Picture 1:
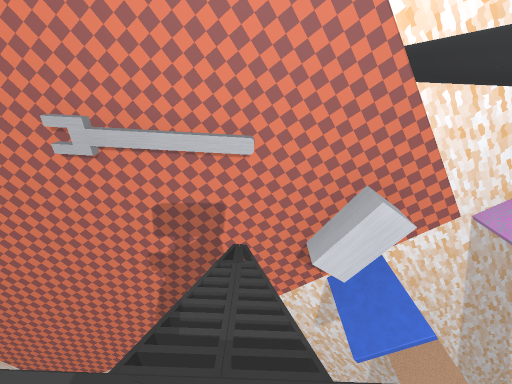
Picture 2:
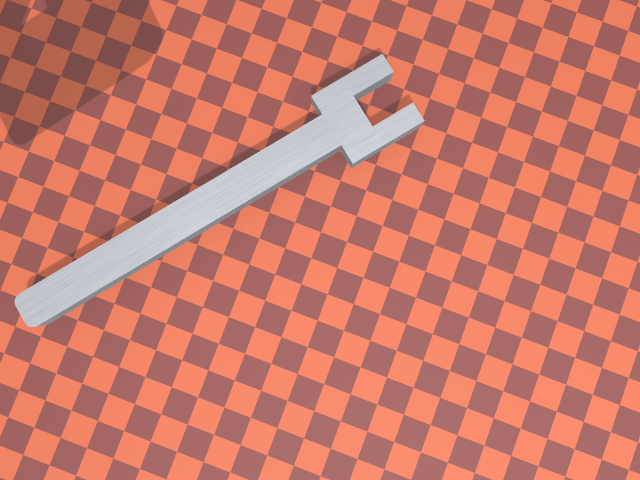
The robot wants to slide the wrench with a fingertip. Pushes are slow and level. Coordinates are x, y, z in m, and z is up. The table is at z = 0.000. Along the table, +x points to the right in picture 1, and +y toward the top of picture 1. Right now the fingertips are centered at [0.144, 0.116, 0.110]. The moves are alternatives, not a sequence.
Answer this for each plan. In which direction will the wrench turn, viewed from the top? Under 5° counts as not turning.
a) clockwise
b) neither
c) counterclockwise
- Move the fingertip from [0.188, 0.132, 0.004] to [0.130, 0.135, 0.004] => b
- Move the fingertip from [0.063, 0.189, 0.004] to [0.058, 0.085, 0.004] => a
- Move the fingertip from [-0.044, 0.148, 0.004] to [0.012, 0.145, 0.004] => b
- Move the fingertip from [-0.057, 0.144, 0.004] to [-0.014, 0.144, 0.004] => b
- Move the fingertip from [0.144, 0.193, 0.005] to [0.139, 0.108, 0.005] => a
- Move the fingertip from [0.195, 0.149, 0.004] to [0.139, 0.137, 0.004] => b
